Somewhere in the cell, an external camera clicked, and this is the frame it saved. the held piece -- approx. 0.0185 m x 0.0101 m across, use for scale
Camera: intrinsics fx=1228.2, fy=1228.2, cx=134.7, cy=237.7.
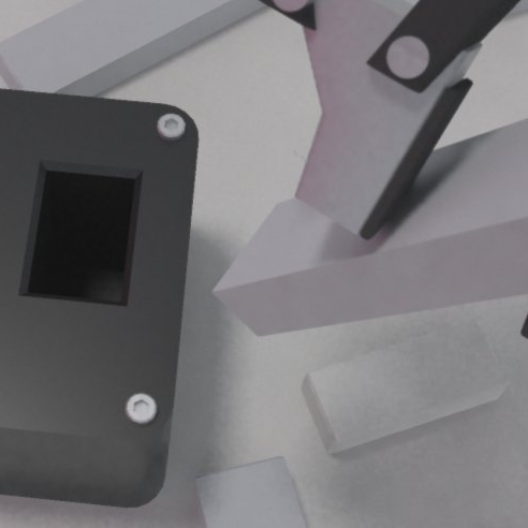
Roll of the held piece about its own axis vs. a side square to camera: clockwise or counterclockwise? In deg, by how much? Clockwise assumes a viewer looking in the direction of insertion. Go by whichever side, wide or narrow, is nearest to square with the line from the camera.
Counterclockwise, 35°
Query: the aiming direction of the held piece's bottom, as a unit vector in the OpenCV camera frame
[-0.42, 0.15, 0.89]
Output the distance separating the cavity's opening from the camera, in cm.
22.4 cm
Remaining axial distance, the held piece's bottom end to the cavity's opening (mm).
30.3 mm
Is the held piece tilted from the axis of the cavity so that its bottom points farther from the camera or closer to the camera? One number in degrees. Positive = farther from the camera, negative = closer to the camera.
+14
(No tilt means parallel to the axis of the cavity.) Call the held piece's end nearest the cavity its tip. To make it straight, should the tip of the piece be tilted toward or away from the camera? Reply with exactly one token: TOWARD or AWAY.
TOWARD
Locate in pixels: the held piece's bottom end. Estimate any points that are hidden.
(265, 269)
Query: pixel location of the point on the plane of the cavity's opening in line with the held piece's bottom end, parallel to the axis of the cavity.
(247, 342)
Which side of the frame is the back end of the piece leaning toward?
Right
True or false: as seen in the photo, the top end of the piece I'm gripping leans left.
False
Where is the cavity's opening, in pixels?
(82, 231)
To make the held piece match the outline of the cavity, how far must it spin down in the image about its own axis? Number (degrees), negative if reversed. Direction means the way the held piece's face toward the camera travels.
+29
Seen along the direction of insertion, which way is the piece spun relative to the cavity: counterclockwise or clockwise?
It's spun clockwise.
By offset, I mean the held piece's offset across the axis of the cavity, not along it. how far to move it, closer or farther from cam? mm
farther, 19.3 mm
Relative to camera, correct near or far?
Far
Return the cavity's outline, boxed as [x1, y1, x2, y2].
[26, 166, 135, 298]
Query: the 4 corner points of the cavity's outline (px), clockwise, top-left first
(45, 166), (135, 175), (120, 298), (26, 289)
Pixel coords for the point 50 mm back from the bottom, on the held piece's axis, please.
(487, 213)
